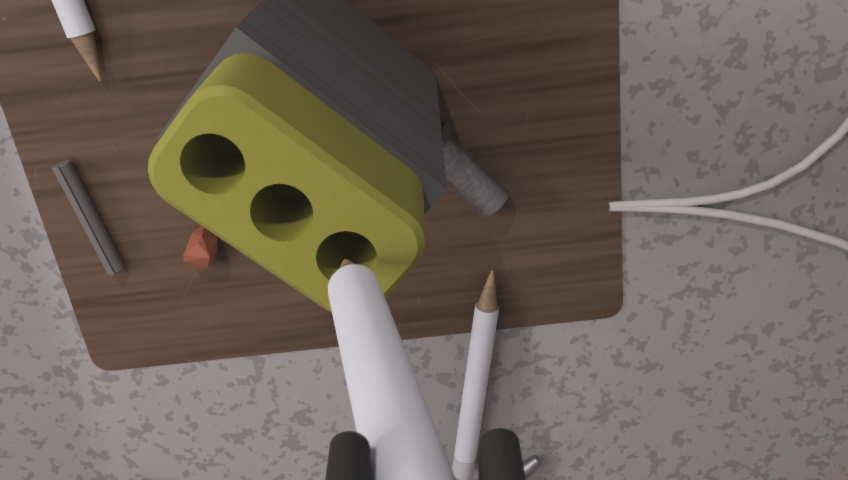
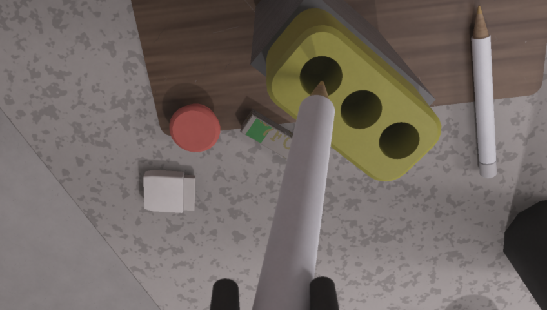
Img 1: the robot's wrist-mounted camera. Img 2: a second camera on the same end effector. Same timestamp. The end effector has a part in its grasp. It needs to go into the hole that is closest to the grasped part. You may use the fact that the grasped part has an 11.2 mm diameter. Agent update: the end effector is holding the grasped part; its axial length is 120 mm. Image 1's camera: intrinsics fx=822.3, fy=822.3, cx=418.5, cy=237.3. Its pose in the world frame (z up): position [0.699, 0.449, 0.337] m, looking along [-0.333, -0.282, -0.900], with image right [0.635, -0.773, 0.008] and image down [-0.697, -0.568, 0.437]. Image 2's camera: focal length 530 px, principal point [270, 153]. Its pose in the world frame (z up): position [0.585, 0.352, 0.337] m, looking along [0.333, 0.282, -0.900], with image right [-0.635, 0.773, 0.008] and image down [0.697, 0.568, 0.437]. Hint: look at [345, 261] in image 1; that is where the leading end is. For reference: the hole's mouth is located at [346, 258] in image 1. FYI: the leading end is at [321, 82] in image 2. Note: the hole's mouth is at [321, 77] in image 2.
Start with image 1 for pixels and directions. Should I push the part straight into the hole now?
Not yet. Tilt the part's rear end 8.0° to the left and 10.8° further from the camera, pivoting on its leading end. Then slide it straight in.
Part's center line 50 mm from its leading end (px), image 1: [370, 345]
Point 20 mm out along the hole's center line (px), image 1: [340, 300]
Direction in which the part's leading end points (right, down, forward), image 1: [-0.18, -0.28, 0.94]
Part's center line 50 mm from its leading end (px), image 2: [306, 167]
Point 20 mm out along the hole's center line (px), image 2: [326, 96]
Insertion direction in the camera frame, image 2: [-0.01, -0.44, 0.90]
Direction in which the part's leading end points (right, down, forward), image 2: [0.16, -0.57, 0.81]
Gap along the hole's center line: 3 mm
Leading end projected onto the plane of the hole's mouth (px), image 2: [321, 79]
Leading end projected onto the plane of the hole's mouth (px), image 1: [346, 255]
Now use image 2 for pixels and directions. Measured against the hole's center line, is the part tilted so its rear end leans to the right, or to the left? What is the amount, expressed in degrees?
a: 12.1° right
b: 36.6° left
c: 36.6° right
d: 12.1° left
d
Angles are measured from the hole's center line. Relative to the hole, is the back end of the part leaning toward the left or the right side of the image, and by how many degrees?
Toward the left side, 12.1 degrees
